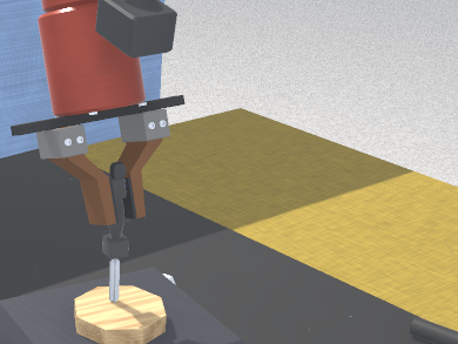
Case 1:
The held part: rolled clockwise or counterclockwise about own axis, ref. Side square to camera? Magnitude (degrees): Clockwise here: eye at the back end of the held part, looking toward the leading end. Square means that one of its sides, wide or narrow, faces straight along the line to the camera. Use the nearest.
Counterclockwise, 29°
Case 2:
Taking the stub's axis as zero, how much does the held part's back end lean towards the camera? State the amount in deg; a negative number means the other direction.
0
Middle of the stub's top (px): (115, 259)
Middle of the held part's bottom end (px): (115, 254)
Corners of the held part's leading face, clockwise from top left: (101, 251), (119, 248), (129, 256), (111, 260)
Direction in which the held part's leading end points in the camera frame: [0.01, 0.91, 0.42]
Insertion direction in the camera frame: [0.01, 0.91, 0.42]
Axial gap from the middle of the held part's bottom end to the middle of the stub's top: 4 mm
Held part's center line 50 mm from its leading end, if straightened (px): (117, 179)
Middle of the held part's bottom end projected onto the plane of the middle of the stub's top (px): (115, 259)
